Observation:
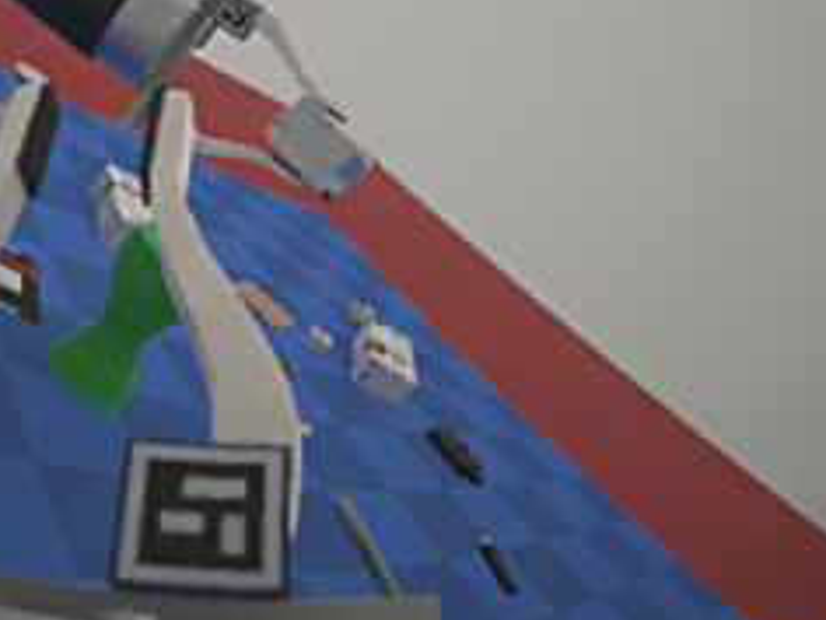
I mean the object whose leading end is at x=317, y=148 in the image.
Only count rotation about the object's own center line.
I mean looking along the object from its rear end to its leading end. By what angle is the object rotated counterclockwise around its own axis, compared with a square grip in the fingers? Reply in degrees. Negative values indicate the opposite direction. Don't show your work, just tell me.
13

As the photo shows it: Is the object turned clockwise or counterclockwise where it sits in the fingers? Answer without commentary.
clockwise

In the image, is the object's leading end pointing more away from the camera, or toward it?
toward
